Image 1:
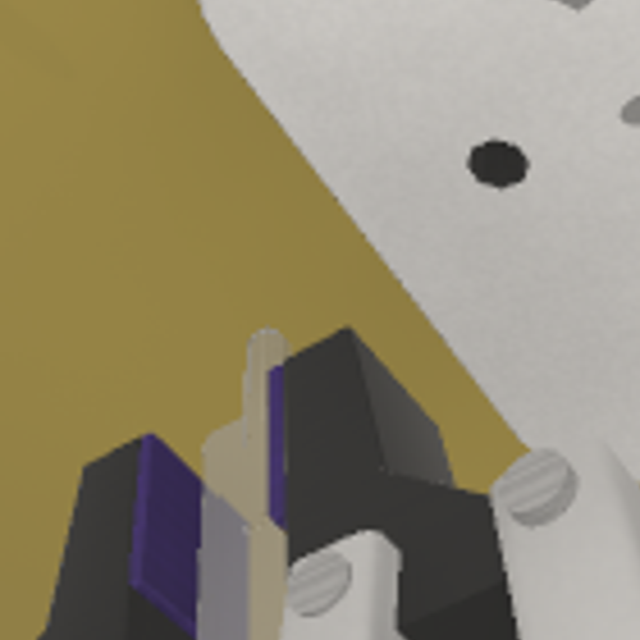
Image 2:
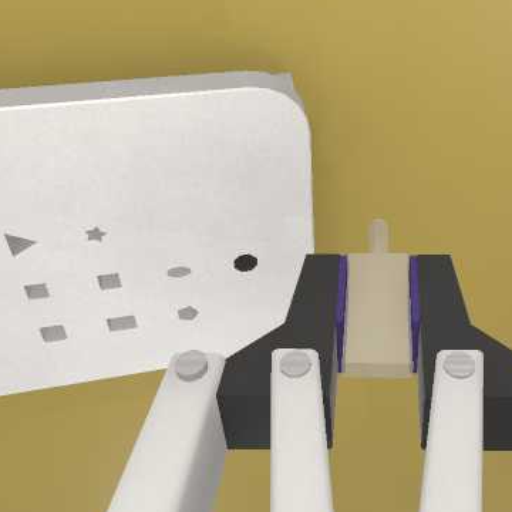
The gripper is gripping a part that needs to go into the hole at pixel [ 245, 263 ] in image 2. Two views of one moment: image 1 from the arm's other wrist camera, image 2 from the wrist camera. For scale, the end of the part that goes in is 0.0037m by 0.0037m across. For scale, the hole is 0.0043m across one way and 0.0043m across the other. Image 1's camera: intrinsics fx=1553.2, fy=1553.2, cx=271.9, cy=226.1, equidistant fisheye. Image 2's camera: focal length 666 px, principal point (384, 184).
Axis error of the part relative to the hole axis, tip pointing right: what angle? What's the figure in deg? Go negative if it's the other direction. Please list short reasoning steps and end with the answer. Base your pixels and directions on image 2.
Tip at (378, 223)
30 mm back along its center line: (377, 337)
If it were straight, that would be at (419, 337)
The difference has a component of 41.2 px left
At about 5.93 px/mm, that's 41.2 / 5.93 = 6.9 mm
Its tail end leans asin(6.9 / 30) = 13° that way, so its tip points right
Final answer: +13

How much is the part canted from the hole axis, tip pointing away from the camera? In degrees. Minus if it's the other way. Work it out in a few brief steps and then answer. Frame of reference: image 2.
If it were straight, the part would be seen about 43° from end-on
It's seen about 39° from end-on
Its tail end leans 43 - 39 = 4° toward the camera, so its tip points away from the camera
Final answer: +4

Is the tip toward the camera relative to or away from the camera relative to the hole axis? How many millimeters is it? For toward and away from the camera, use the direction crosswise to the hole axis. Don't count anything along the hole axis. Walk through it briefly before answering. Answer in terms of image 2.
Image 2: tip at (378, 223), hole at (245, 263)
Image 1: tip at (268, 338), hole at (498, 164)
Let g be the gap along the axis, d the offset away from image 2's camera, and s the offset to the right in image 2
s ≈ 28.0 mm
In image 2 it looks -4.3 mm out along the axis: 0.69 g + 0.72 d - 0.11 s = -4.3
In image 1 it looks 18.3 mm out along the axis: 0.64 g - 0.55 d + 0.54 s = 18.3
Solving: g = 1.9 mm, d = -3.5 mm
Final answer: toward, 3.5 mm
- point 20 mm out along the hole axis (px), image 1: (467, 346)
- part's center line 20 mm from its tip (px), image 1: (268, 501)
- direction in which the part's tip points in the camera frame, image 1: [0.00, -0.59, 0.81]
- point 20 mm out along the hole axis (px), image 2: (254, 339)
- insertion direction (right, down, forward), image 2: [-0.24, -0.60, 0.77]
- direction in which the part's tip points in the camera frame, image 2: [0.00, -0.59, 0.81]
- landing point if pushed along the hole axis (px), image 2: (376, 217)
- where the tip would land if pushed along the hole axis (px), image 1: (273, 323)
